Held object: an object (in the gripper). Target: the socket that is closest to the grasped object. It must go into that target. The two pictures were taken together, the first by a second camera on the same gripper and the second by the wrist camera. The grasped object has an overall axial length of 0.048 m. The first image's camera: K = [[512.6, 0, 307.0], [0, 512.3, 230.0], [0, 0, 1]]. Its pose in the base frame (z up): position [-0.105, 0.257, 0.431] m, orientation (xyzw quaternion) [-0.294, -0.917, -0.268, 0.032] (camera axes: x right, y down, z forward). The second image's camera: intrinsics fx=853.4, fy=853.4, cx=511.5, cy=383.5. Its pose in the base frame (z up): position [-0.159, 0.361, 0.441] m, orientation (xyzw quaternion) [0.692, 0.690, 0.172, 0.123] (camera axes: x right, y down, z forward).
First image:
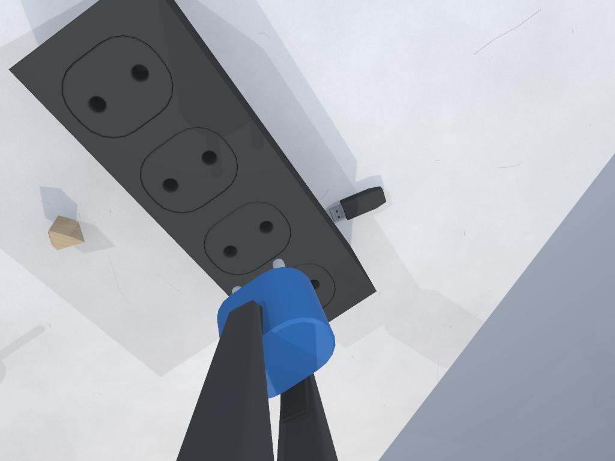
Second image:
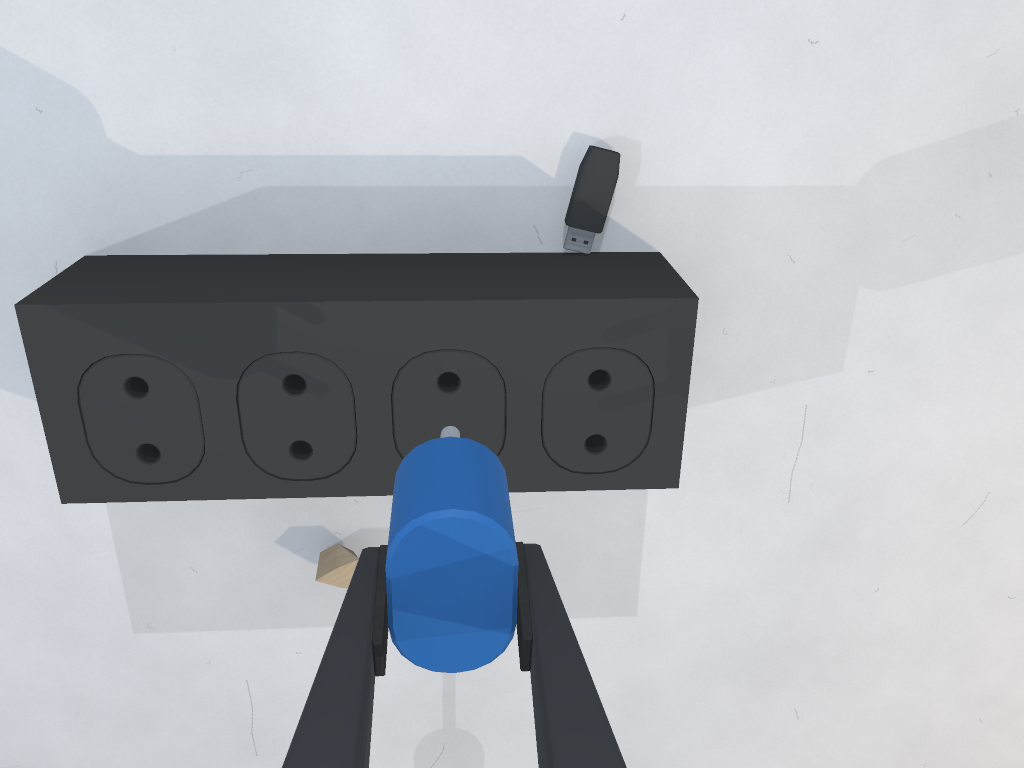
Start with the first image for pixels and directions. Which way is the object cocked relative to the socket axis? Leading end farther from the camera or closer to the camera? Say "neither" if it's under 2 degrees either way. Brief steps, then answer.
Leading end at (257, 276)
30 mm back along its center line: (271, 325)
If it were straight, that would be at (269, 326)
The difference has a component of 0.1 px closer to the camera
At about 2.33 px/mm, that's 0.1 / 2.33 = 0.0 mm
Its tail end leans asin(0.0 / 30) = 0° that way
So: neither

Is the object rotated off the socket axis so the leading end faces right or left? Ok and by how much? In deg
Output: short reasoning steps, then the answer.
Leading end at (257, 276)
30 mm back along its center line: (271, 325)
If it were straight, that would be at (269, 326)
The difference has a component of 1.6 px right
At about 3.02 px/mm, that's 1.6 / 3.02 = 0.5 mm
Its tail end leans asin(0.5 / 30) = 1° that way, so its leading end points left
So: 1 degree left
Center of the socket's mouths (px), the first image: (248, 239)
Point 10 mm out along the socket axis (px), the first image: (251, 251)
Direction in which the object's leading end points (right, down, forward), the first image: [-0.23, -0.47, 0.85]
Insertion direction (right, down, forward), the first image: [-0.22, -0.47, 0.85]
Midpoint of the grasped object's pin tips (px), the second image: (450, 470)
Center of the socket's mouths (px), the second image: (449, 415)
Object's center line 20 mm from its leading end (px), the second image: (451, 516)
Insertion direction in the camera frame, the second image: [-0.07, -0.41, 0.91]
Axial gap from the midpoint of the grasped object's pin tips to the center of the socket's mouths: 28.9 mm
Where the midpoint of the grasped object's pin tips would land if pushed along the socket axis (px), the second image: (450, 415)
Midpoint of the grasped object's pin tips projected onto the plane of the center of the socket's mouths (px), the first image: (248, 239)
